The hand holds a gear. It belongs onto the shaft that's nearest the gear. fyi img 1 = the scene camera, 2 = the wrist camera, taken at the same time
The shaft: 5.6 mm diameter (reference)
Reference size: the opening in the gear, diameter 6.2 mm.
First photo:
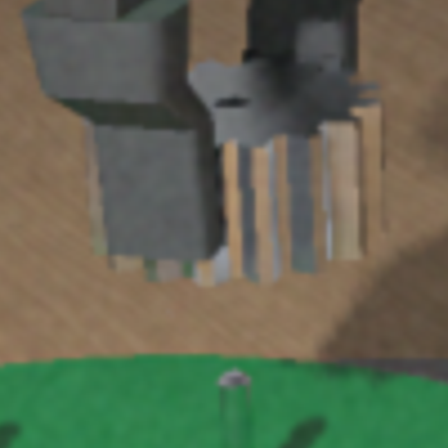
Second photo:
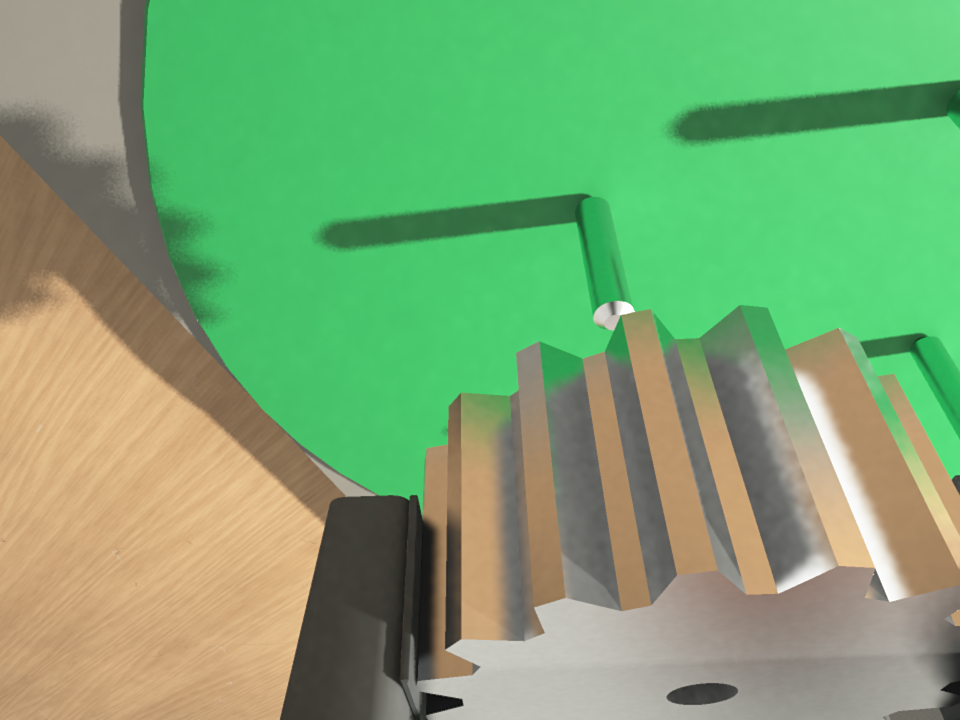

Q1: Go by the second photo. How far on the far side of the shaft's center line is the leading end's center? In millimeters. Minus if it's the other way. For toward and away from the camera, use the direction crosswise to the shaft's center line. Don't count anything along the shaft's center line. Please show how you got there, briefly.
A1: The second photo: leading end at (654, 470), shaft at (615, 322)
The first photo: leading end at (238, 235), shaft at (234, 373)
Let g be the gap along the axis, d the offset away from the second photo's camera, and s the offset to the right in the second photo
s ≈ 0.9 mm
In the second photo it looks 16.9 mm out along the axis: 0.72 g + 0.69 d = 16.9
In the first photo it looks 2.2 mm across the axis (right is positive): -0.98 d - 0.19 s = 2.2
Solving: g = 25.8 mm, d = -2.4 mm
So: -2.4
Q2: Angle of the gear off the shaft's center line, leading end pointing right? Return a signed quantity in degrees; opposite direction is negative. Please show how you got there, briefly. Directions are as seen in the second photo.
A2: Leading end at (654, 470)
20 mm back along its center line: (693, 655)
If it were straight, that would be at (693, 655)
The difference has a component of 0.1 px right
At about 11.2 px/mm, that's 0.1 / 11.2 = 0.0 mm
Its tail end leans asin(0.0 / 20) = 0° that way
So: 0
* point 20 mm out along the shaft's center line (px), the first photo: (227, 264)
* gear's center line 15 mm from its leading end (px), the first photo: (234, 150)
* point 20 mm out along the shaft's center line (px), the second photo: (639, 442)
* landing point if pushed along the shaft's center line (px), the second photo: (619, 309)
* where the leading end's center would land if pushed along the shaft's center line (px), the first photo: (246, 375)
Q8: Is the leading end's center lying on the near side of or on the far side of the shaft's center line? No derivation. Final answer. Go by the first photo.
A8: near side
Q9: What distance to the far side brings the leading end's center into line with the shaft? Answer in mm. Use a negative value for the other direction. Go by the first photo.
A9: 1.4
